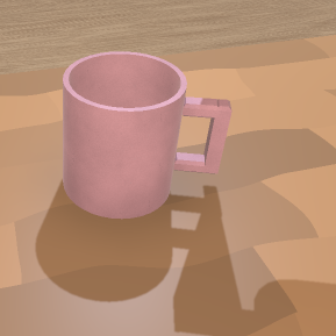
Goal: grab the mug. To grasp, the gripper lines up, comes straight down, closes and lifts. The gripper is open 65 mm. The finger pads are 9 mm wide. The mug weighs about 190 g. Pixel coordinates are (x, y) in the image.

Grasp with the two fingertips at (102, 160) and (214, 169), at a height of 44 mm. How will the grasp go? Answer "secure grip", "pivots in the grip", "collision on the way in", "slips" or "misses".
collision on the way in
